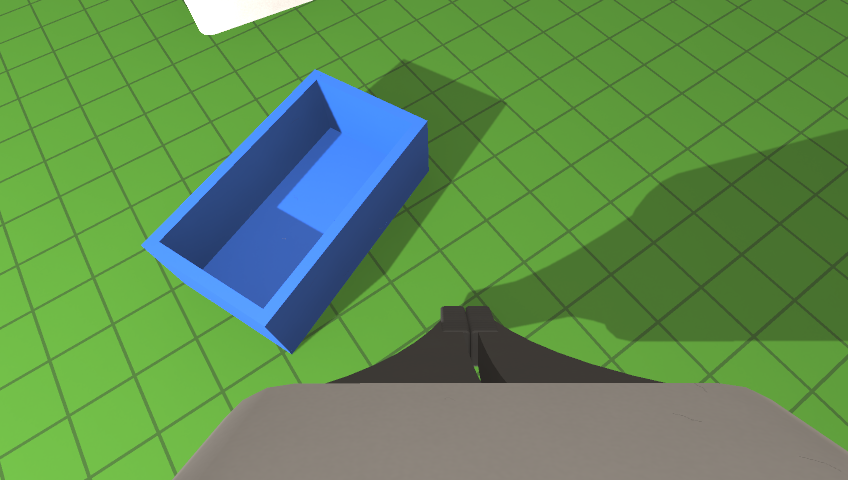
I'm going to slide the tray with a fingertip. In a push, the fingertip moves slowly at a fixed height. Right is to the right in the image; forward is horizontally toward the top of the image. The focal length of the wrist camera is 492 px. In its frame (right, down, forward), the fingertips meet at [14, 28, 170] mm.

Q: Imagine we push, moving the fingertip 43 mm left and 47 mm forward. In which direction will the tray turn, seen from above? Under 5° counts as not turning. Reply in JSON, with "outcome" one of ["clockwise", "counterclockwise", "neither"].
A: {"outcome": "counterclockwise"}
